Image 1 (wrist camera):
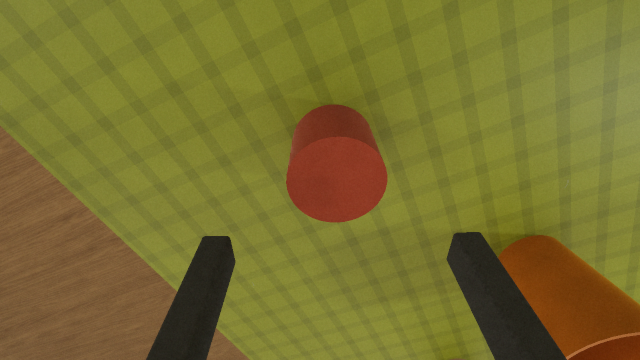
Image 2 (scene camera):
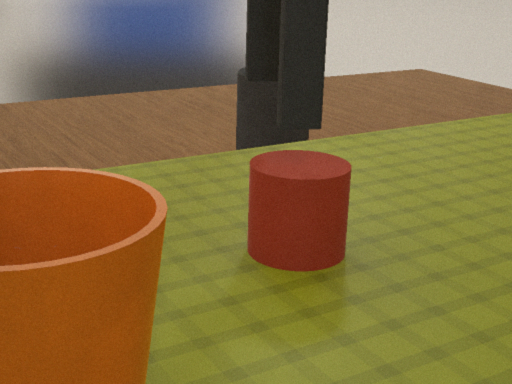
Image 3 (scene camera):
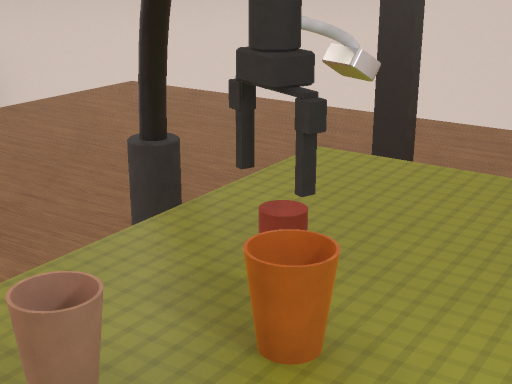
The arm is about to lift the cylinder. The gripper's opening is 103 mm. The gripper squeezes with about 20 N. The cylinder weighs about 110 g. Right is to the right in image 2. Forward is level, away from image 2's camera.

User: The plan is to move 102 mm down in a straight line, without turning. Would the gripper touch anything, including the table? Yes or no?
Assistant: Yes
